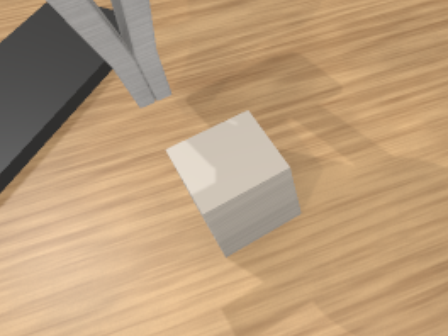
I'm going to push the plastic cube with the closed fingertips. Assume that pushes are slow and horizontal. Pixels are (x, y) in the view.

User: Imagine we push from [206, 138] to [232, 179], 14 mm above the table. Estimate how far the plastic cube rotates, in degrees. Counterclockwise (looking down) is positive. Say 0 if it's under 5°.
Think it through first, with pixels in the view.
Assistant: In the view, it goes mostly down.
The center of mass is at [237, 183]. Projected to the push's height, it's at [239, 190].
The push's line passes through the center of mass.
Pushing down, through the center of mass, slides it with almost no turn.
Answer: 0
